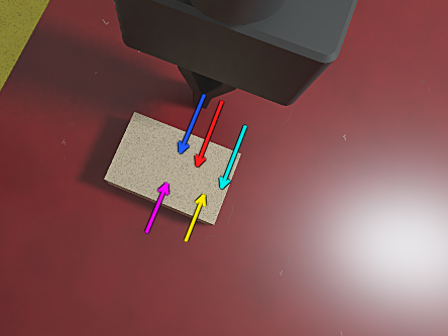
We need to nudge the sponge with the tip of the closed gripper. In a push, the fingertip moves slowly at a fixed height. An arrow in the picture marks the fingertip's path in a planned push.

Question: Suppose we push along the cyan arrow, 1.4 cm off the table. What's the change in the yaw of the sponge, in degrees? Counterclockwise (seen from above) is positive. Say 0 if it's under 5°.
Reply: -30
